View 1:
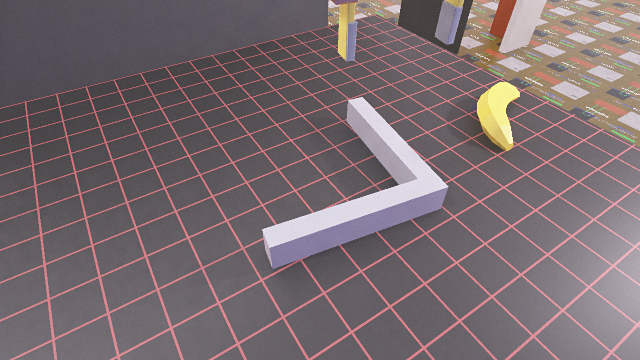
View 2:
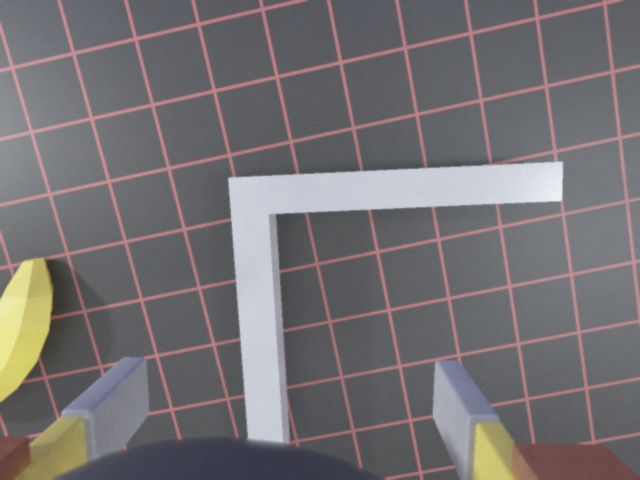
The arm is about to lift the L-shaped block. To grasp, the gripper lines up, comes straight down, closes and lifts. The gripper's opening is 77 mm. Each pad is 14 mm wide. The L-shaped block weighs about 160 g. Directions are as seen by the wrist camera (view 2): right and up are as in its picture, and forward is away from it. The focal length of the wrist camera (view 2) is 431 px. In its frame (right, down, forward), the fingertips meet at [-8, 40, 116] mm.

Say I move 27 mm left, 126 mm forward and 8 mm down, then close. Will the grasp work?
Yes.

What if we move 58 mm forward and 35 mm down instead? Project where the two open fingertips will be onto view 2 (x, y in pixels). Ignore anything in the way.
[205, 423] and [395, 425]

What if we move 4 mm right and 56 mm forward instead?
[214, 338] and [407, 340]
